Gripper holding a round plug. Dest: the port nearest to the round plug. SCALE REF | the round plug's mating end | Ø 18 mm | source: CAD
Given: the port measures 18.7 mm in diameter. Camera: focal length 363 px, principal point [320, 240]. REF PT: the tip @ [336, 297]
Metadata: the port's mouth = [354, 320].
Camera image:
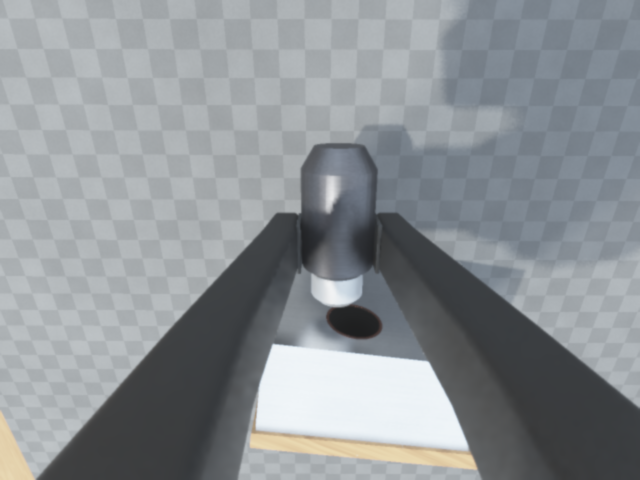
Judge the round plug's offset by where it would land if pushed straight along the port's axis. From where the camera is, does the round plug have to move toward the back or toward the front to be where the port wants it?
front

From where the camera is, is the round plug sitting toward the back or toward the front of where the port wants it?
back

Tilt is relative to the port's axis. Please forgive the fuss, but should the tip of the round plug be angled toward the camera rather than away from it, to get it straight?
No

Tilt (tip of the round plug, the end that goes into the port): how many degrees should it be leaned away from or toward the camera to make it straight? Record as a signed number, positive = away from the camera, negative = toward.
2°

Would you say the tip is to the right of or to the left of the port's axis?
left

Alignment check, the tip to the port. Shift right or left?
right

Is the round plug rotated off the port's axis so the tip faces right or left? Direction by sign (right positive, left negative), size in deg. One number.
8

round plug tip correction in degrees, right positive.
-8
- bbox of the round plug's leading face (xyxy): [319, 289, 353, 306]
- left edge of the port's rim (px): [329, 314]
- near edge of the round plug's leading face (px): [334, 306]
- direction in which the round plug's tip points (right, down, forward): [0.00, 0.93, 0.36]
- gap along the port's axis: 7.2 mm
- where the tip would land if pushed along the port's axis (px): [333, 314]
